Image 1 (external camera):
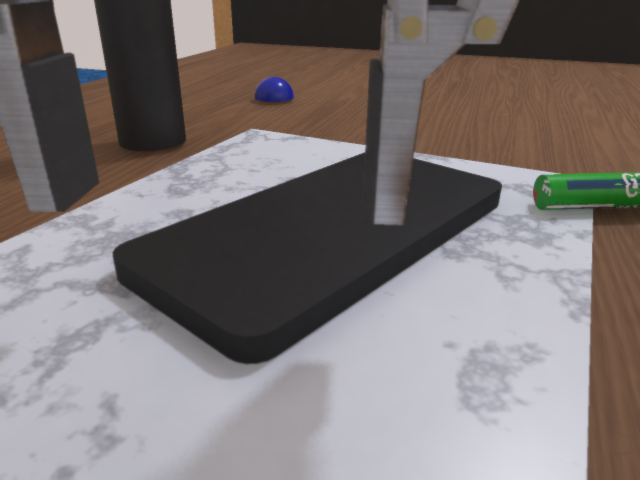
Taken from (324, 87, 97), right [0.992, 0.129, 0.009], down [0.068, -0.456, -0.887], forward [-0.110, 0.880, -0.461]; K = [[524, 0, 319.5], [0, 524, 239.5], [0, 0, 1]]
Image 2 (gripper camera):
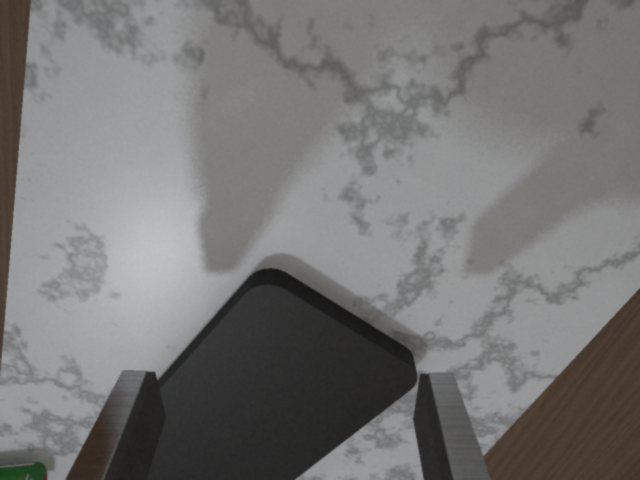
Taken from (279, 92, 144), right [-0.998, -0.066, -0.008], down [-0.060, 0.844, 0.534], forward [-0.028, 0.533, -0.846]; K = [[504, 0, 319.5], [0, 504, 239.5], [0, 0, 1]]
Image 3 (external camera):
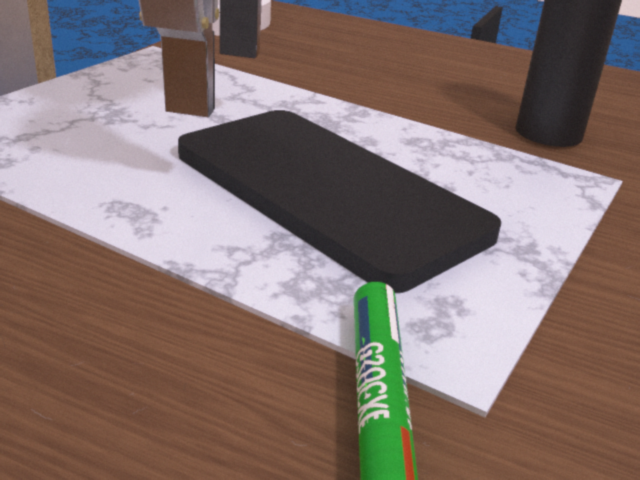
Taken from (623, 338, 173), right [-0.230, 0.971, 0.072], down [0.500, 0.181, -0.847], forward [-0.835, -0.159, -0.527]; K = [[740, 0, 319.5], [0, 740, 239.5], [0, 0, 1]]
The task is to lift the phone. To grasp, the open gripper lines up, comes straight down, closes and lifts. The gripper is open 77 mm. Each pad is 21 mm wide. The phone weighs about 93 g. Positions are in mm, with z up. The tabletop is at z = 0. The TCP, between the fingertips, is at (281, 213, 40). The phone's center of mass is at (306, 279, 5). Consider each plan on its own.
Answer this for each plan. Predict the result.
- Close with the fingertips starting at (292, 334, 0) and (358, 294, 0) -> A finger hits the phone on the way in.
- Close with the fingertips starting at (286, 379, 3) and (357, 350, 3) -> A finger hits the phone on the way in.
